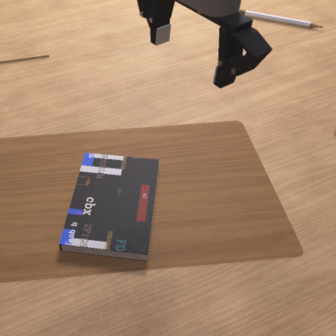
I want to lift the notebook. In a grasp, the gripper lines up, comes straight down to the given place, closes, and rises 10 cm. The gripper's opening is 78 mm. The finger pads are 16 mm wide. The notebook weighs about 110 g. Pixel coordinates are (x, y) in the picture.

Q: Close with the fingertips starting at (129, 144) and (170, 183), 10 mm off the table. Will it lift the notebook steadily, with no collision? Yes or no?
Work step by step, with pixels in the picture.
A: Way in: clear.
The fingers overlap it by 2 mm from their tips.
They meet a corner or a slope.
That's too steep for friction to hold.
Answer: No
